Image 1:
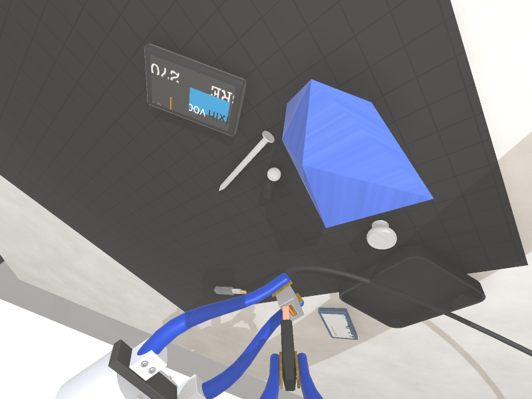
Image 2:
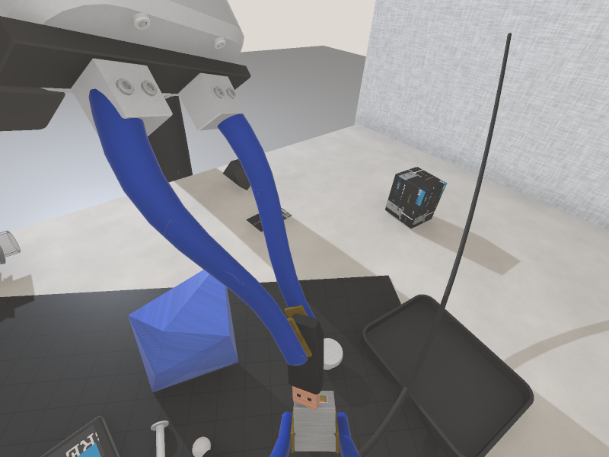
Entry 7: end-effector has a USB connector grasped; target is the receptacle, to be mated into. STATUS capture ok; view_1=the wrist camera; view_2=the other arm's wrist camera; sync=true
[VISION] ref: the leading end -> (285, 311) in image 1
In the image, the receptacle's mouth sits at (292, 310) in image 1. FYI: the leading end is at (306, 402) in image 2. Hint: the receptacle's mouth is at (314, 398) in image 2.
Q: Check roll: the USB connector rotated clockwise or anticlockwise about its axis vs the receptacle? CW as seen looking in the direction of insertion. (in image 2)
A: Clockwise
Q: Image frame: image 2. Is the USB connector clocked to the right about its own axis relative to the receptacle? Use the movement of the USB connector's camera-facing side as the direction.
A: No
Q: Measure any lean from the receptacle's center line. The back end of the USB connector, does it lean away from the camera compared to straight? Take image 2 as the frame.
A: No
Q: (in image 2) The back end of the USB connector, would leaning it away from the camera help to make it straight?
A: Yes
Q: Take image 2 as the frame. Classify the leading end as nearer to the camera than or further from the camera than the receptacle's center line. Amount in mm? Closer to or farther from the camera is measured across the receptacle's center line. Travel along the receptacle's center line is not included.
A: 3.9 mm nearer
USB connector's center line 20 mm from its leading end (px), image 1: (287, 337)
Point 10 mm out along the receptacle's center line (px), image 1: (296, 321)
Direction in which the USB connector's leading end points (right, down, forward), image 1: [0.02, -0.46, 0.89]
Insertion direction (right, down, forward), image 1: [-0.20, -0.35, 0.92]
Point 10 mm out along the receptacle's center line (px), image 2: (314, 380)
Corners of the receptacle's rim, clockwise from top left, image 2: (301, 395), (326, 395), (327, 402), (301, 402)
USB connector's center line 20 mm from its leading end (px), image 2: (305, 370)
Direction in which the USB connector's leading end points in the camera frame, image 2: [0.02, 0.93, 0.38]
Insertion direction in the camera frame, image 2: [0.02, 0.99, 0.14]
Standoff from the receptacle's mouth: 1.5 mm
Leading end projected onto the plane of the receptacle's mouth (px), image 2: (306, 404)
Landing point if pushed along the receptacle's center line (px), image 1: (285, 310)
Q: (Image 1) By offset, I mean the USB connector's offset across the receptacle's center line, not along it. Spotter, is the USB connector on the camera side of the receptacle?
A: Yes
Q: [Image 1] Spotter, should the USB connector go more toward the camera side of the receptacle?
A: No
